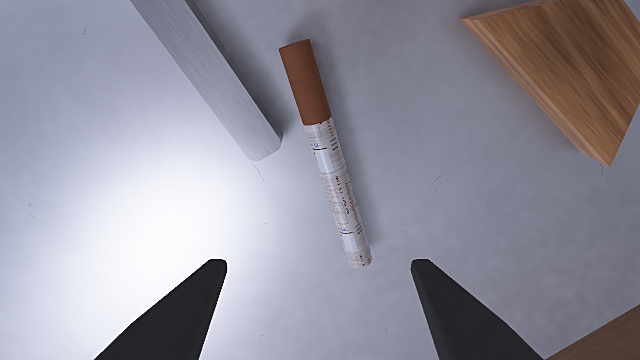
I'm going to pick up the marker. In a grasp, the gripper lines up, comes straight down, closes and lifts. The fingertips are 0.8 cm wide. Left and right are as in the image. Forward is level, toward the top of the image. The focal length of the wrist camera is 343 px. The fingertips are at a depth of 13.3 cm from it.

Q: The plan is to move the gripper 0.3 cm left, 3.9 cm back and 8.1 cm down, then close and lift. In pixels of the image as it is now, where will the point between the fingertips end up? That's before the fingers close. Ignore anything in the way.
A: [315, 230]

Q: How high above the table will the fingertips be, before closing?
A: 0.5 cm

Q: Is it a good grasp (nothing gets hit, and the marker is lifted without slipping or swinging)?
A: Yes
